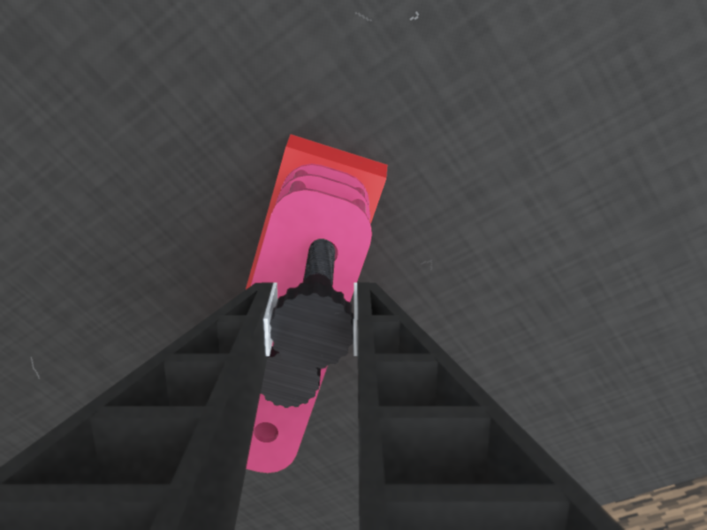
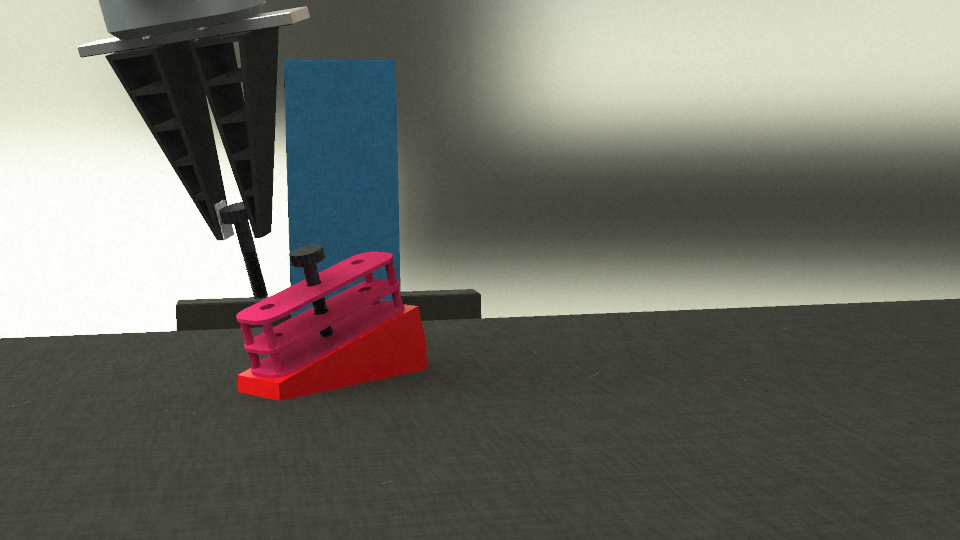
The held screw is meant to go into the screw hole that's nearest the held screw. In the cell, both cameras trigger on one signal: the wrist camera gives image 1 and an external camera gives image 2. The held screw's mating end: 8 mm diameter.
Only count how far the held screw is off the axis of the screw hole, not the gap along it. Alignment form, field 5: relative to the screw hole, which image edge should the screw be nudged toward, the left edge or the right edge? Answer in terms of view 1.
Right edge
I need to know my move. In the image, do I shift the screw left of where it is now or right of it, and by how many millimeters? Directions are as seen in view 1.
Right of it, 1 mm
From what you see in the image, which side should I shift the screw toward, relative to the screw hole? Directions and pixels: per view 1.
The right
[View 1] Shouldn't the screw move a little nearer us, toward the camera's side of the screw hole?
No
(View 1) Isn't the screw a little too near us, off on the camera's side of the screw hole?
Yes
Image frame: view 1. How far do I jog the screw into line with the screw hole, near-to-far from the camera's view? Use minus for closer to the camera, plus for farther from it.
+3 mm
